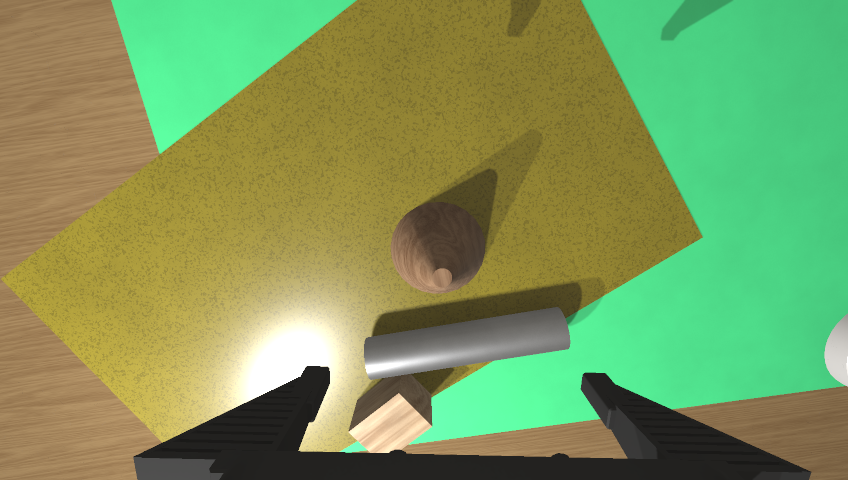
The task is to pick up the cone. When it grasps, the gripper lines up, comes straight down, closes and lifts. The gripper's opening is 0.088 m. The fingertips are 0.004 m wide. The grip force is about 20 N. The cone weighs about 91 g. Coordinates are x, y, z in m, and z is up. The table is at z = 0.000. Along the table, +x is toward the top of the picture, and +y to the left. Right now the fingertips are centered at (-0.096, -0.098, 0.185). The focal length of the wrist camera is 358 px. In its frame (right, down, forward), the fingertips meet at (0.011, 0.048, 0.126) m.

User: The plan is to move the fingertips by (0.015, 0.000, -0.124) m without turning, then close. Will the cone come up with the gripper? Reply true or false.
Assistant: false
